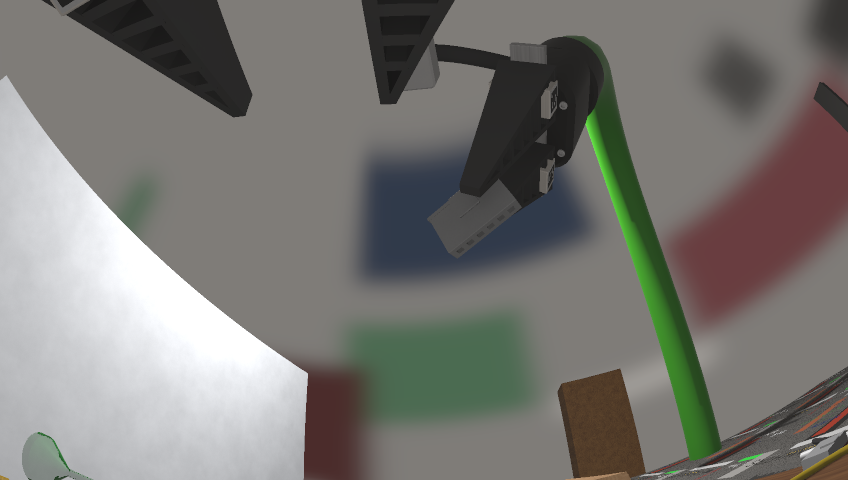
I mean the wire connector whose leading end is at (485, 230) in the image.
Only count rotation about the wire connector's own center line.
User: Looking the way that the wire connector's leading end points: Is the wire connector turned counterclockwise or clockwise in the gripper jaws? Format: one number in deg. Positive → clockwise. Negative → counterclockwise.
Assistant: 28
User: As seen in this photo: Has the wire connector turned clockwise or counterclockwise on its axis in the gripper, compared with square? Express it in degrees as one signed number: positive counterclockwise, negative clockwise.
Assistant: 28
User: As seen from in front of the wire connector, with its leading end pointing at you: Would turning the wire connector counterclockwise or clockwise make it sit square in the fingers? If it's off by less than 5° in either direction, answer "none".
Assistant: clockwise
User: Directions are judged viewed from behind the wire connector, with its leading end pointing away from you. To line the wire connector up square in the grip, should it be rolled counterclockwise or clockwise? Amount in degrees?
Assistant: 28° counterclockwise
